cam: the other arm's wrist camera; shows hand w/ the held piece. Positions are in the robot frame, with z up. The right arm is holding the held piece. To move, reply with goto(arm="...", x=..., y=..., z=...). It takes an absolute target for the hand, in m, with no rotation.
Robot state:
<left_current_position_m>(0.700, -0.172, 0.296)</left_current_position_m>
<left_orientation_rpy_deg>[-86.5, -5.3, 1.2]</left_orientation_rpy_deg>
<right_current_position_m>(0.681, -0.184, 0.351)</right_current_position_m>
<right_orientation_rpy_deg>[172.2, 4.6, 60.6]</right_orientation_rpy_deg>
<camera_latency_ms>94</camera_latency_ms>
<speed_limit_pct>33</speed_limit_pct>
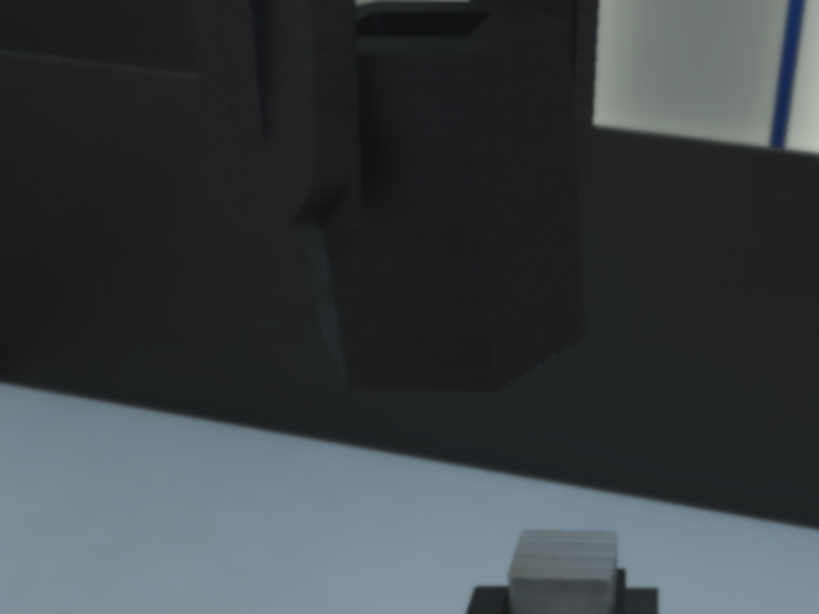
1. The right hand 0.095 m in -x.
goto(arm="right", x=0.586, y=-0.184, z=0.351)
